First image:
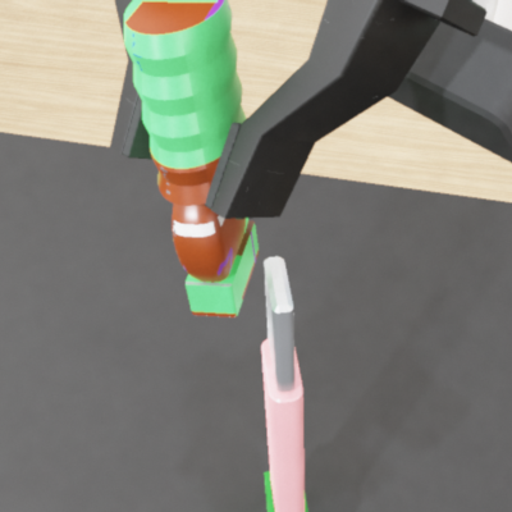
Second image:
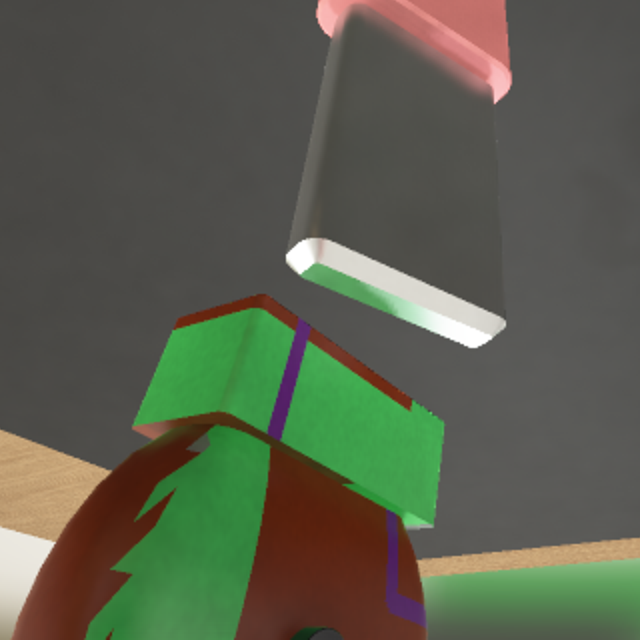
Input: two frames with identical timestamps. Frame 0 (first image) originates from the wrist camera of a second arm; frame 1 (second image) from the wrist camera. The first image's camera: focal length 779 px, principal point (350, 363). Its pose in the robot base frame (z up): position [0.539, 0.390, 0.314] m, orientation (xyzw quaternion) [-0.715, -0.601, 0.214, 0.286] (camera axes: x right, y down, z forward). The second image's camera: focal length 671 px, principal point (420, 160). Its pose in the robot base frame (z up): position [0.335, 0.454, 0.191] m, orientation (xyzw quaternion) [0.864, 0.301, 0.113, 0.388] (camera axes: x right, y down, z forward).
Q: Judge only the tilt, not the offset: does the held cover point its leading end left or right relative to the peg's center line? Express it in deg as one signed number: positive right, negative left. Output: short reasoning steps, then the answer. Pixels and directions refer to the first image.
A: Leading end at (227, 282)
50 mm back along its center line: (197, 122)
If it were straight, that would be at (210, 129)
The difference has a component of 12.9 px left
At about 4.14 px/mm, that's 12.9 / 4.14 = 3.1 mm
Its tail end leans asin(3.1 / 50) = 4° that way, so its leading end points right
Answer: 4

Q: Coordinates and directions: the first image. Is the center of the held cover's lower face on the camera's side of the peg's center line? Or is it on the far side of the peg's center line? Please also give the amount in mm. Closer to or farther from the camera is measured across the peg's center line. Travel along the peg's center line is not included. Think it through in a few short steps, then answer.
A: The first image: leading end at (227, 282), peg at (278, 280)
The second image: leading end at (321, 373), peg at (401, 308)
Let g be the gap along the axis, d the offset away from the first image's camera, and s the offset to the right in the first image
s ≈ -14.8 mm
In the first image it looks -0.1 mm out along the axis: 0.74 g + 0.67 d + 0.03 s = -0.1
In the second image it looks 7.4 mm out along the axis: 0.87 g - 0.3 d - 0.39 s = 7.4
Solving: g = 1.5 mm, d = -1.1 mm
Answer: 1.1 mm to the camera's side

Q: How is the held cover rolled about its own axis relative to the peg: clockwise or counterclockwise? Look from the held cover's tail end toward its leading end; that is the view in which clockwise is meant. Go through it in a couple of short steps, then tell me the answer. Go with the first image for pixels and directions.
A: Across its leading end, its midline runs from (205, 281) to (248, 283)
Matched to the peg, that would run from (205, 285) to (249, 279)
So it's rolled about 18° clockwise
Answer: Clockwise

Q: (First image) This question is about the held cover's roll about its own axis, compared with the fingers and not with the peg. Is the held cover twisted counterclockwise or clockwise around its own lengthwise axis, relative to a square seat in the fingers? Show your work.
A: Across its leading end, its midline runs from (205, 281) to (248, 283)
Square in the fingers, that would run from (211, 274) to (243, 290)
So it's rolled about 31° counterclockwise
Answer: Counterclockwise

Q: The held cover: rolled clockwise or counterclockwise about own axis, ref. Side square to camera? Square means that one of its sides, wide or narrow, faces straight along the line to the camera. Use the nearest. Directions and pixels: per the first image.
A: Clockwise

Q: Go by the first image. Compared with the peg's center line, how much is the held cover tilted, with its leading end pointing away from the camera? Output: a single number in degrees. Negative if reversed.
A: -4

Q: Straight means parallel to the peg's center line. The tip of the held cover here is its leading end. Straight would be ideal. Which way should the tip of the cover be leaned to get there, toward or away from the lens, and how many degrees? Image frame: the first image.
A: Away from the lens, 4°
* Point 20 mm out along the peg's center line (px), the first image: (275, 226)
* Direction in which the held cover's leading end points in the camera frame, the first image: [0.03, 0.71, 0.70]
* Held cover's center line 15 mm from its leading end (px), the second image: (284, 525)
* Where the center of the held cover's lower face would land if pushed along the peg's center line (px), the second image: (323, 361)
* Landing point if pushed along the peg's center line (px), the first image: (227, 285)

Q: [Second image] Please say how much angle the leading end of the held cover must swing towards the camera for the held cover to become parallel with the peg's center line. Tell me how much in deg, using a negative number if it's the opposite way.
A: -1
